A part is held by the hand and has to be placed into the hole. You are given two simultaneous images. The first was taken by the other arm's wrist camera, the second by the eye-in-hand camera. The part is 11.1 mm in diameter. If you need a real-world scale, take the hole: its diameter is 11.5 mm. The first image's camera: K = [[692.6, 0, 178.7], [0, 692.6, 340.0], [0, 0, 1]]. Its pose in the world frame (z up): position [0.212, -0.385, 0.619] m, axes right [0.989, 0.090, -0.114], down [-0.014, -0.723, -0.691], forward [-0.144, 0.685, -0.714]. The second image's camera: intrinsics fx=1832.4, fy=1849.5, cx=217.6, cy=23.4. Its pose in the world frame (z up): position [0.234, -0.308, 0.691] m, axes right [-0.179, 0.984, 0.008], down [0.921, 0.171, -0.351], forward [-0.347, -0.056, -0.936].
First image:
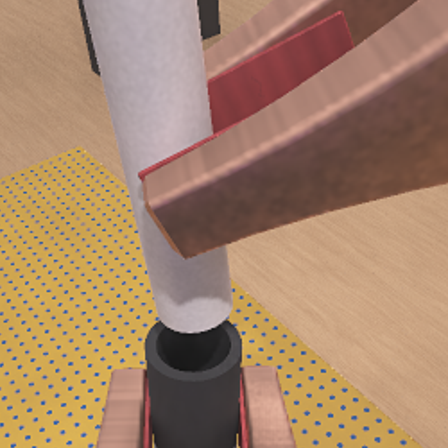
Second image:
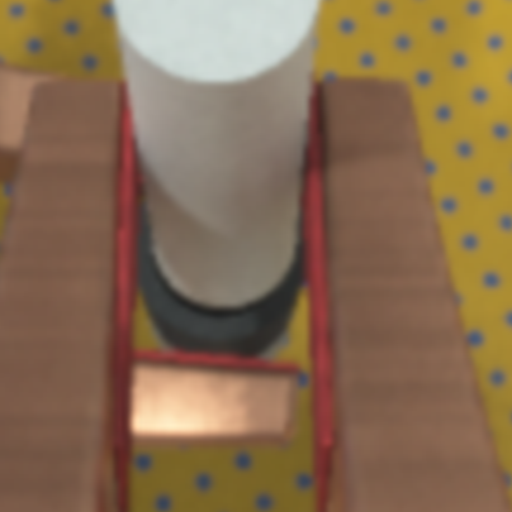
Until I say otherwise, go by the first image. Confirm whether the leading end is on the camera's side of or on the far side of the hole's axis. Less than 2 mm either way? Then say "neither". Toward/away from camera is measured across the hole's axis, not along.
neither

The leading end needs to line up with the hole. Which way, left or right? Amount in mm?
Left, 0.3 mm

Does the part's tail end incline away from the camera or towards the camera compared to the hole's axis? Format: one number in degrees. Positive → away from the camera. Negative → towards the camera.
-1
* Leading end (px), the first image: (194, 304)
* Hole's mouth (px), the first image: (193, 343)
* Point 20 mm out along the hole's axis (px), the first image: (190, 239)
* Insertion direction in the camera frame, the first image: [0.03, 0.69, 0.72]
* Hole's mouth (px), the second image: (220, 247)
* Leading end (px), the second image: (224, 236)
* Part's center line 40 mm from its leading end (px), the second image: (217, 46)
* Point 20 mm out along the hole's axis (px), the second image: (220, 203)
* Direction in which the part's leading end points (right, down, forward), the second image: [0.01, 0.38, 0.92]
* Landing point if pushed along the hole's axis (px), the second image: (224, 251)
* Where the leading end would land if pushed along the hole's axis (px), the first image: (195, 342)
